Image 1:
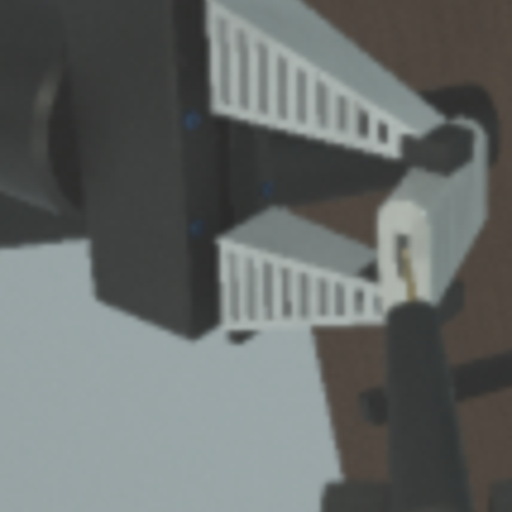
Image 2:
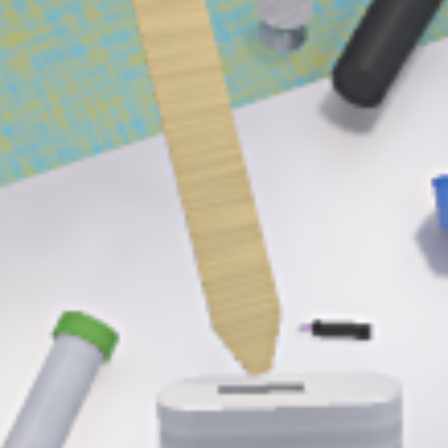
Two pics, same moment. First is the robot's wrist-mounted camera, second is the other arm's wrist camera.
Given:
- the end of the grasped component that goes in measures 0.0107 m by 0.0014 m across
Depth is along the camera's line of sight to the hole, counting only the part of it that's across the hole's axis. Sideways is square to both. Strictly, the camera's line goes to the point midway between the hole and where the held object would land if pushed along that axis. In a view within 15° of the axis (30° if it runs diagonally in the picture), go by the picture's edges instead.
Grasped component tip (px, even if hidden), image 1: (408, 260)
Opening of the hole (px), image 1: (402, 256)
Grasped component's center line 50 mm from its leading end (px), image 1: (415, 324)
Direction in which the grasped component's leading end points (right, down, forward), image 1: [-0.06, -0.27, 0.96]
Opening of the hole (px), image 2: (260, 389)
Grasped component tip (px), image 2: (260, 373)
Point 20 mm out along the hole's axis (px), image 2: (257, 255)
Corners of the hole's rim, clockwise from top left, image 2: (217, 386), (303, 383), (305, 391), (217, 395)
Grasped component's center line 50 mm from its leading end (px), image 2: (179, 48)
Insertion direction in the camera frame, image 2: [0.02, 0.96, 0.27]
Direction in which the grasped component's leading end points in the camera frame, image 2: [0.24, 0.97, -0.04]
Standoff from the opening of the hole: 1.6 mm
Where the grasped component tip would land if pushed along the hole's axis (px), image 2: (261, 384)
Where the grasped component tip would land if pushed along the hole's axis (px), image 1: (410, 257)
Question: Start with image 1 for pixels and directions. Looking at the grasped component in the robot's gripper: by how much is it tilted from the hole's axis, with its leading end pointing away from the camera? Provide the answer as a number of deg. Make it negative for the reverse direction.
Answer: 20.3
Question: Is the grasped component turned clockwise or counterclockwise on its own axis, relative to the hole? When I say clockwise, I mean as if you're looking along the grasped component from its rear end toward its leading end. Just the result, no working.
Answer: Counterclockwise
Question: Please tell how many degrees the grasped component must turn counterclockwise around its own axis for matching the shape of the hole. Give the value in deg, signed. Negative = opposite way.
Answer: -12.0
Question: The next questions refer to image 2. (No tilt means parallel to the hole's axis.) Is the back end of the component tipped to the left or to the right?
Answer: left
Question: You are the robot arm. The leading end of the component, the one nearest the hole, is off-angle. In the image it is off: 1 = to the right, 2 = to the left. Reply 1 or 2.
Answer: 1
